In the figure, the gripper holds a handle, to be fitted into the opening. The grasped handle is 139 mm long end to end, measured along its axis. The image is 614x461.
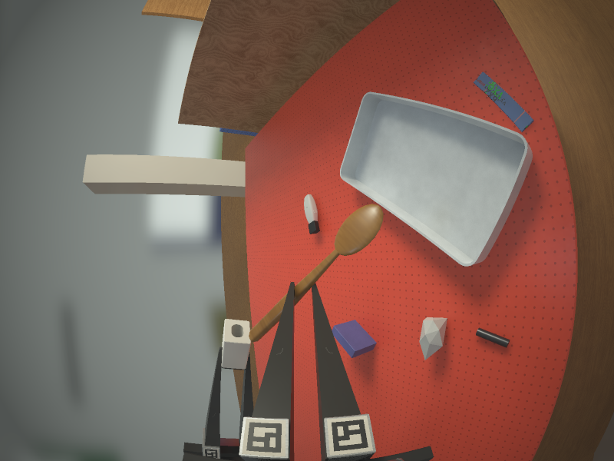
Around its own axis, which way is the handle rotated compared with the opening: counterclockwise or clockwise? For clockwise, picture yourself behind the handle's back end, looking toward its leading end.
counterclockwise
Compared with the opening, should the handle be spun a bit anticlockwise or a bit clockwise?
clockwise
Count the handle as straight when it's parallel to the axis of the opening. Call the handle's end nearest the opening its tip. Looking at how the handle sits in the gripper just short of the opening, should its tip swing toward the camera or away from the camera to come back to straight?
Its tip should swing 5° away from the camera.
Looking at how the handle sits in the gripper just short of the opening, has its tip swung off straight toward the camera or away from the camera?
Its tip has swung 5° toward the camera.
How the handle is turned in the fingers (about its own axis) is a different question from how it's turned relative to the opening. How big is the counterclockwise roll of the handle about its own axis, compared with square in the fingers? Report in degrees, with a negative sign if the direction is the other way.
34
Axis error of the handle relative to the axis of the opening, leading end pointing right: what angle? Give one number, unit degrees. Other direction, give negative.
-26
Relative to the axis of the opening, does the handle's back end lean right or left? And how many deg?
26° right
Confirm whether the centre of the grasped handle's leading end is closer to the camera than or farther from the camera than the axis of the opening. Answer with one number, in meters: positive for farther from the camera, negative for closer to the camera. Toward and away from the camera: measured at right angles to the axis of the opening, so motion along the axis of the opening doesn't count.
-0.0065
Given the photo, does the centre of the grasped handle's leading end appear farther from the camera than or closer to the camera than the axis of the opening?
closer
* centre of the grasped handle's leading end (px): (251, 338)
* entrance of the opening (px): (237, 330)
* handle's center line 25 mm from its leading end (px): (270, 320)
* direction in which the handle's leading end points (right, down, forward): [-0.66, 0.73, 0.17]
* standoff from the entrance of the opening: 0.0012 m
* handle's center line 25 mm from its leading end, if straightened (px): (256, 316)
